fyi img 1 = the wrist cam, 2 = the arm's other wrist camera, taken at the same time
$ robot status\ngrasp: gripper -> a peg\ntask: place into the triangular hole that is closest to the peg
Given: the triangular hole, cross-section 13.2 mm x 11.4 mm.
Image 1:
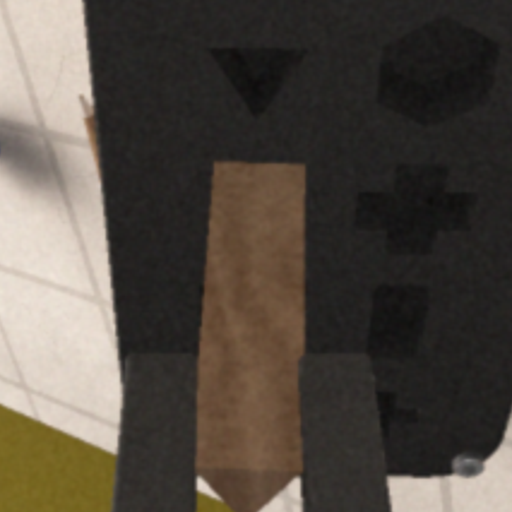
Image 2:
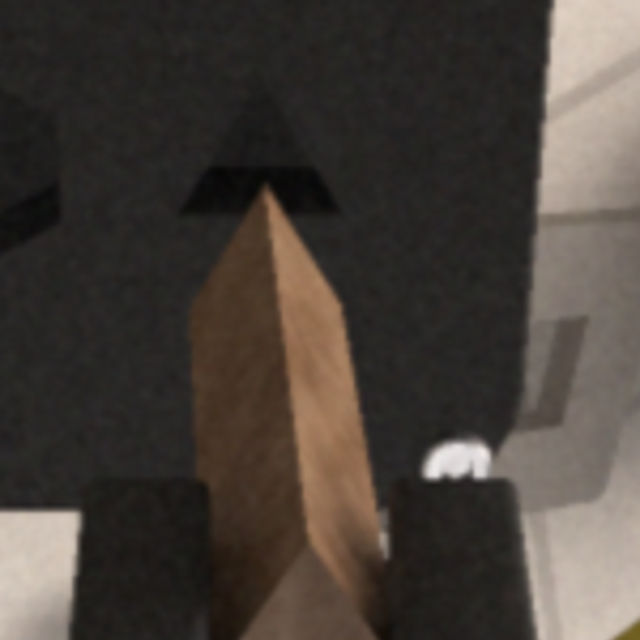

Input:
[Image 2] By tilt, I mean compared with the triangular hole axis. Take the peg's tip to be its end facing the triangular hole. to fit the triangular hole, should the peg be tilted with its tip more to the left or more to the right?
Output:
right

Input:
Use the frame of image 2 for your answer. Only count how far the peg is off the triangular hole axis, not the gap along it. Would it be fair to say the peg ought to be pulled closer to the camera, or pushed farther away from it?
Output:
pushed

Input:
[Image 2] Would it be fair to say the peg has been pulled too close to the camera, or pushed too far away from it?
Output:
pulled

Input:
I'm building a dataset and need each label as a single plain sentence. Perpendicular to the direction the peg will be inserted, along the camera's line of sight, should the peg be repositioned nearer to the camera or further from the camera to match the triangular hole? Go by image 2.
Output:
It should be repositioned further from the camera.
